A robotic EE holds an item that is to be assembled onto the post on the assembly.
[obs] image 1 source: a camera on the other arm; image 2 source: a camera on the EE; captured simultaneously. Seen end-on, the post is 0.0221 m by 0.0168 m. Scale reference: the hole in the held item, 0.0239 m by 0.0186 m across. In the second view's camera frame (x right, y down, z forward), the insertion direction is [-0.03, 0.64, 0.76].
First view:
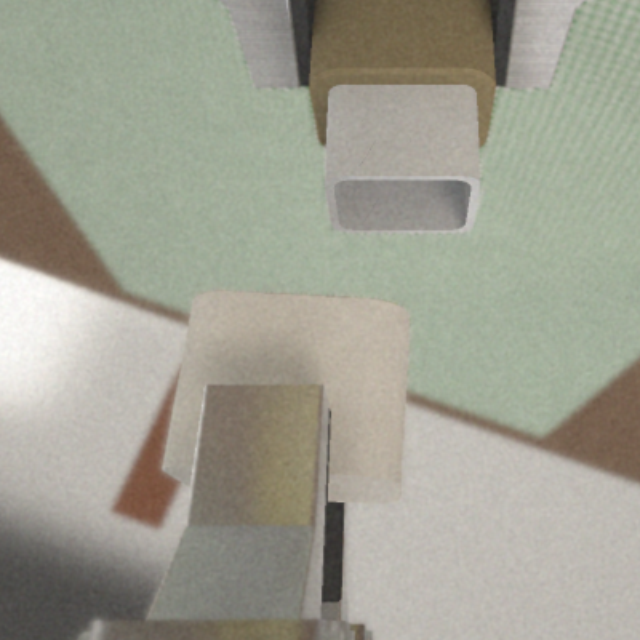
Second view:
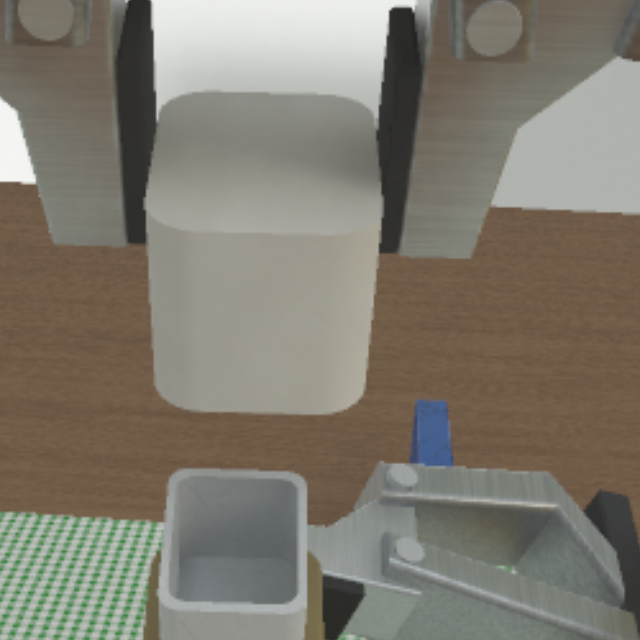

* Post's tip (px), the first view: (402, 206)
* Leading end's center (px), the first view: (307, 324)
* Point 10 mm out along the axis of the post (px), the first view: (402, 268)
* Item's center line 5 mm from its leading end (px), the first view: (303, 360)
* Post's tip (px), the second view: (235, 537)
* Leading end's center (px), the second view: (261, 335)
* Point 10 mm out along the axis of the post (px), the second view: (236, 477)
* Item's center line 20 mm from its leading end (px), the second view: (265, 169)
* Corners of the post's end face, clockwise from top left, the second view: (169, 467), (306, 472), (307, 614), (156, 609)
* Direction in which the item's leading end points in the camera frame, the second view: [-0.02, 0.69, 0.73]
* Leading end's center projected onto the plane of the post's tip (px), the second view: (257, 460)
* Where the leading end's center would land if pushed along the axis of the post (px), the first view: (314, 198)

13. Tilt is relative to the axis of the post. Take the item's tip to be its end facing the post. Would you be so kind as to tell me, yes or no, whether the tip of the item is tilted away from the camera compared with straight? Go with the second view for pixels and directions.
No

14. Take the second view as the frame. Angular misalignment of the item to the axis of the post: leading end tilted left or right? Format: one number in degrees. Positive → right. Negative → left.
0.5

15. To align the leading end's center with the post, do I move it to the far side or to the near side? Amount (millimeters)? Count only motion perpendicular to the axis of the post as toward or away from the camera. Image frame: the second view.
Near side, 12.8 mm

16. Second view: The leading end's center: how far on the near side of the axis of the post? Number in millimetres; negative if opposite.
-12.8

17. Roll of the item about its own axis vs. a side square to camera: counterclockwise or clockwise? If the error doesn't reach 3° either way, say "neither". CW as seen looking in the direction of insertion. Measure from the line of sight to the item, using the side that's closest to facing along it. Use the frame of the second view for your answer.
neither
